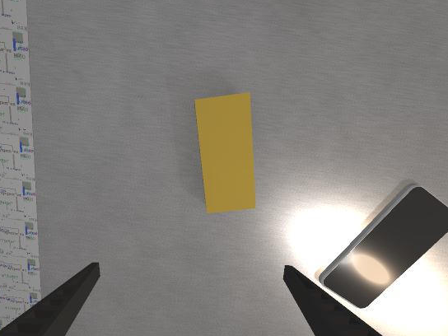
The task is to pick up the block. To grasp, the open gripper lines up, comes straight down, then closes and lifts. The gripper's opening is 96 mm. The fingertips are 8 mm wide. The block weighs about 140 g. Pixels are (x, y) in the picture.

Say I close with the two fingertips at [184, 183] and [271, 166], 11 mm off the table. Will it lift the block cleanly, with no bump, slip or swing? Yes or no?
Yes
